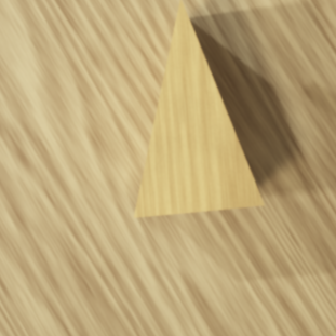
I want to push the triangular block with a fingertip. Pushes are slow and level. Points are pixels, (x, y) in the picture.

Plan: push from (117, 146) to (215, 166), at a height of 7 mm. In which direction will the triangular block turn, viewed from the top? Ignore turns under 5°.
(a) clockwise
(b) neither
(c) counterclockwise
c
